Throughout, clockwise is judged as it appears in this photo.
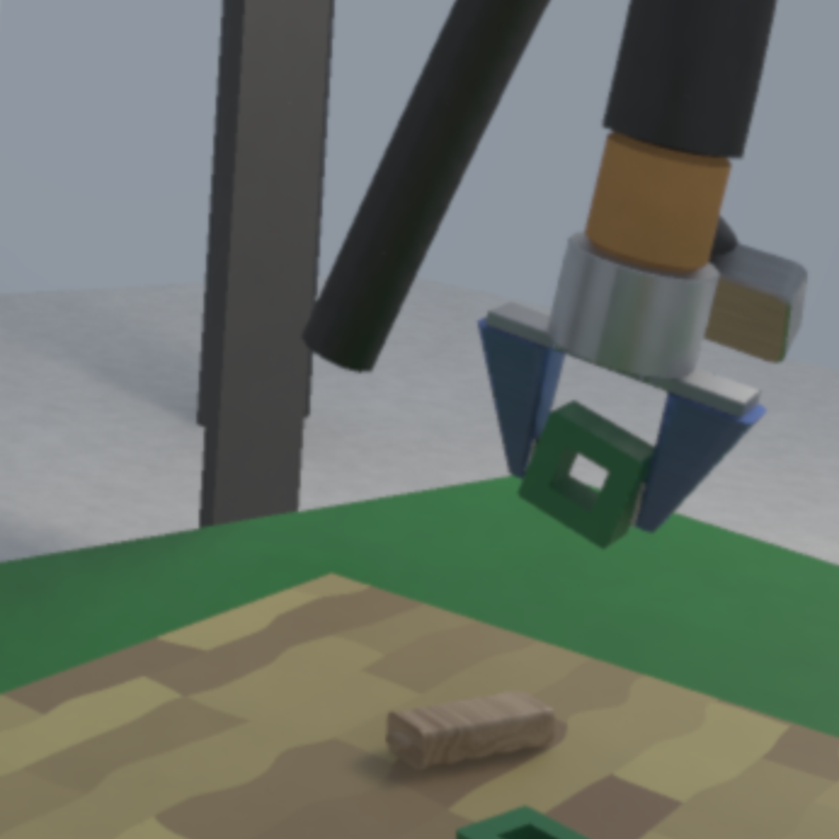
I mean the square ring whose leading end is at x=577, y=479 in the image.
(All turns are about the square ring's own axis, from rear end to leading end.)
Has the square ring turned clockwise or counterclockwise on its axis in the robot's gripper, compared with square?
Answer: clockwise

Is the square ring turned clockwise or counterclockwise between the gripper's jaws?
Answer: clockwise
